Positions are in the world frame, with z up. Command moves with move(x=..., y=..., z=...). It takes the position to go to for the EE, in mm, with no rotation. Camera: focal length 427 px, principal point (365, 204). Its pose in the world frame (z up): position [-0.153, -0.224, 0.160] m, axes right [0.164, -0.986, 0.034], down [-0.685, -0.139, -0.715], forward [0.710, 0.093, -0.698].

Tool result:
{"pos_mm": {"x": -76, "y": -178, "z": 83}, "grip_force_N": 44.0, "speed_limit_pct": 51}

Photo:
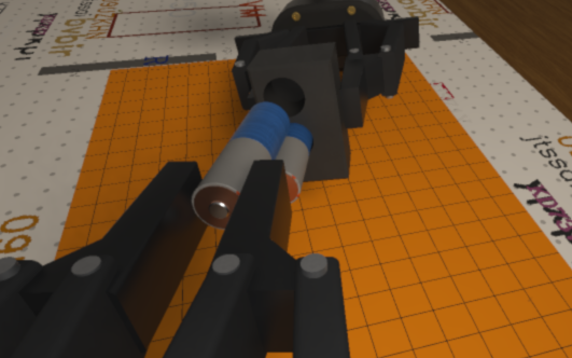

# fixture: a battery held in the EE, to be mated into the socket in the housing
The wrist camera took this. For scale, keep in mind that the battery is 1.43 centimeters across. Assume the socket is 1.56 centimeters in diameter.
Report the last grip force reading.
44.0 N

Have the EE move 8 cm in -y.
move(x=-76, y=-258, z=83)
